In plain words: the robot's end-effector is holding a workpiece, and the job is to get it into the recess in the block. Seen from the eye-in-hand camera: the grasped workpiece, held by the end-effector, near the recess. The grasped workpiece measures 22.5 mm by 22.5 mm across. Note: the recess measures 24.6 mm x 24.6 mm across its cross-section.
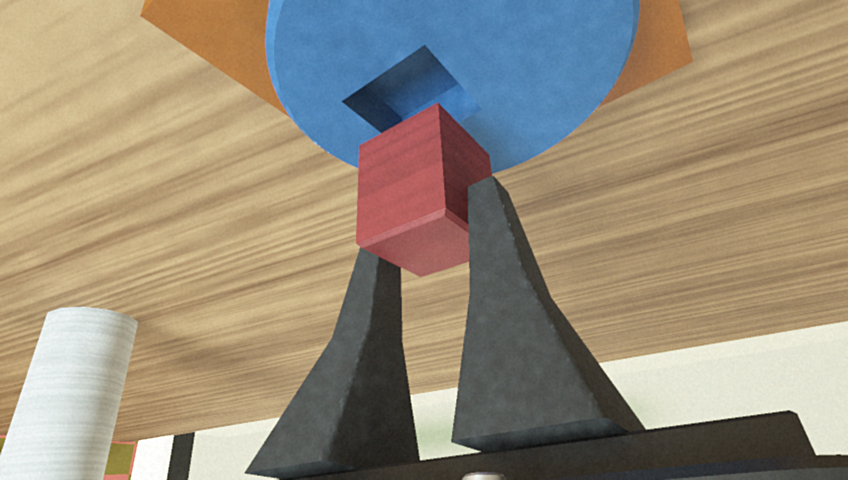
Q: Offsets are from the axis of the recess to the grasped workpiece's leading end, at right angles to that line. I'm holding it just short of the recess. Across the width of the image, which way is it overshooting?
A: To the right.
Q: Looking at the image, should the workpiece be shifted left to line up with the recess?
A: Yes
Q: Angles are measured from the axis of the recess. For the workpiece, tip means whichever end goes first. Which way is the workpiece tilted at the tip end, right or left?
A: Right
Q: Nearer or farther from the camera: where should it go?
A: nearer
